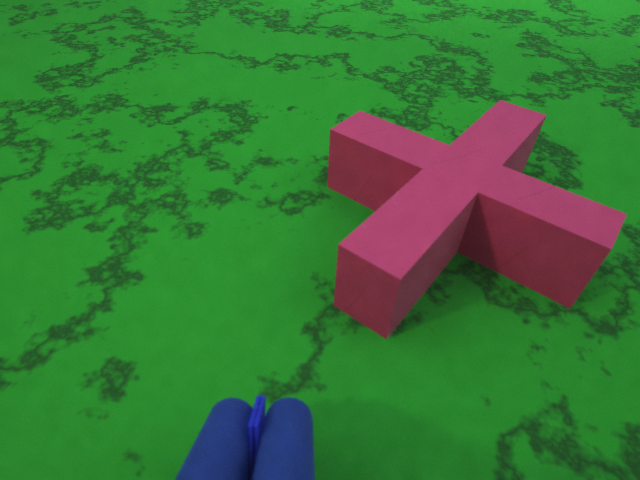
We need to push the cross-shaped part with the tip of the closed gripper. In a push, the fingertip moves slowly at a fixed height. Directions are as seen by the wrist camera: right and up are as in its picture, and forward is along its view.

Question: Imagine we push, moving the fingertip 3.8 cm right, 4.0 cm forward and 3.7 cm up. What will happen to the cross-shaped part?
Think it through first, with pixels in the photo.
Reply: The push goes from [261, 443] to [395, 270].
In the photo, it goes mostly up.
The center of mass is at [453, 198]. Projected to the push's height, it's at [451, 203].
The push's line passes through the center of mass.
Pushing up, through the center of mass, slides it with almost no turn.
Answer: It slides along with almost no turn.
